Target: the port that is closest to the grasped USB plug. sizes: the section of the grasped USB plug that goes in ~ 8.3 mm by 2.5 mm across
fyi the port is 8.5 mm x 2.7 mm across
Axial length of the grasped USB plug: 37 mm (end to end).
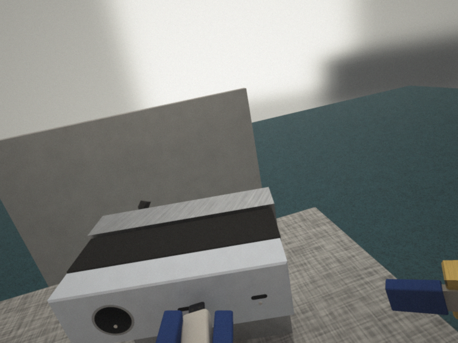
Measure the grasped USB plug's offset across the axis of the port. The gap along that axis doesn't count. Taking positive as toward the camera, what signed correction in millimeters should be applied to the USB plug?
-6.8 mm

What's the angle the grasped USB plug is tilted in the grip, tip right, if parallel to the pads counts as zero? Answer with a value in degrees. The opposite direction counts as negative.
-7

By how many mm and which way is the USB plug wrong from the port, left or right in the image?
5.5 mm right

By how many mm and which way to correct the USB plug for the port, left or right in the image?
5.5 mm left

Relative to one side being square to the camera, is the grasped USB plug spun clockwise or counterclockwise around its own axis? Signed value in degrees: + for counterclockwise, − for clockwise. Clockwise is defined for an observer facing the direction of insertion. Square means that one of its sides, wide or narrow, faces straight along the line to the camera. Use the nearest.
19

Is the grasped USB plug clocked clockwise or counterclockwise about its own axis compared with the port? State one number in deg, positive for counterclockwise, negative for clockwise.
6

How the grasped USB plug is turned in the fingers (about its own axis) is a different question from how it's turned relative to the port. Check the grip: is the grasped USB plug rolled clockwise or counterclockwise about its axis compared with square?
Counterclockwise

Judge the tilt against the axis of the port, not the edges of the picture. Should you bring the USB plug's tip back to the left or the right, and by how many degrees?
The right, 6°

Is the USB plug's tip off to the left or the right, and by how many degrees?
The left, 6°
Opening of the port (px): (185, 308)
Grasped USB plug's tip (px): (196, 304)
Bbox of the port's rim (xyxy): [177, 306, 193, 311]
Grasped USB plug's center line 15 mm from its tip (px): (196, 332)
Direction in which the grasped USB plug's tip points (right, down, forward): [-0.12, -0.40, 0.91]
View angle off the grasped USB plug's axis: 49 degrees
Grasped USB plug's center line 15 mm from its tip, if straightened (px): (193, 331)
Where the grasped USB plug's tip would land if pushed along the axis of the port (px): (197, 300)
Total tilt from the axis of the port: 6 degrees
